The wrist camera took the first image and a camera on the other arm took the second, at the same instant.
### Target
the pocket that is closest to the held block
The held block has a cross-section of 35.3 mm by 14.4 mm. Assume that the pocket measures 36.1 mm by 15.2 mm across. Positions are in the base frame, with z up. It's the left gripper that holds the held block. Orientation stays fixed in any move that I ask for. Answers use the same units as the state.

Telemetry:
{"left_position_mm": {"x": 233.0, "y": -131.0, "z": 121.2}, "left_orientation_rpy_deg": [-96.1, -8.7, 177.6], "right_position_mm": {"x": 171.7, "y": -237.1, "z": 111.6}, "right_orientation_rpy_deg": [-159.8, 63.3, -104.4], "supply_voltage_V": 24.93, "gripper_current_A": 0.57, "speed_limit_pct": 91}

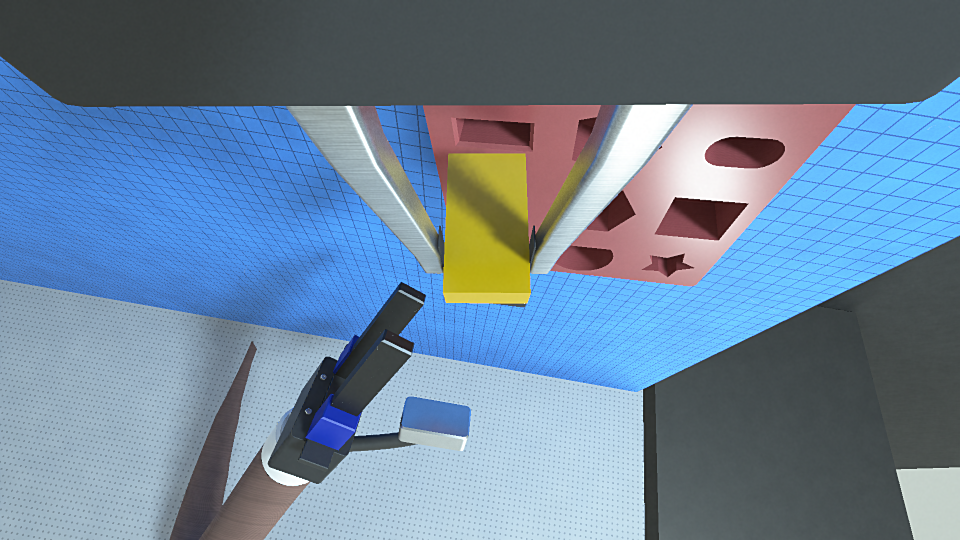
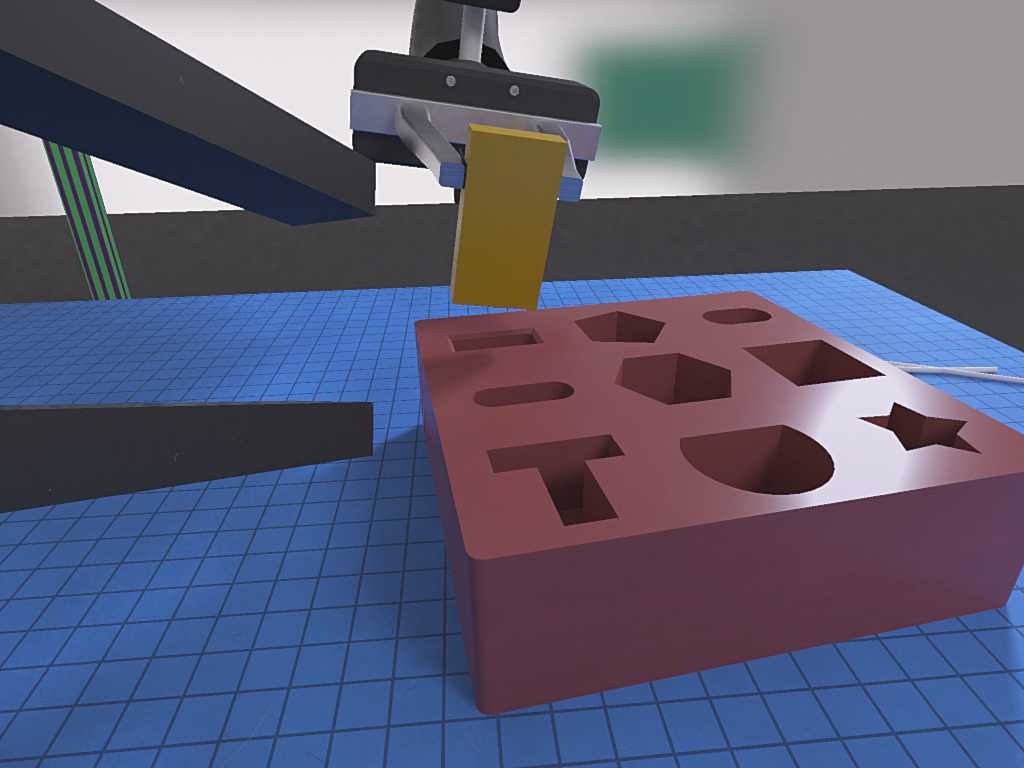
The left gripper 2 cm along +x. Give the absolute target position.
{"x": 253.0, "y": -131.0, "z": 121.2}
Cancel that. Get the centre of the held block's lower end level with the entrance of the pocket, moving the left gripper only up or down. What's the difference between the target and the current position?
{"x": 0.0, "y": 0.0, "z": -17.7}
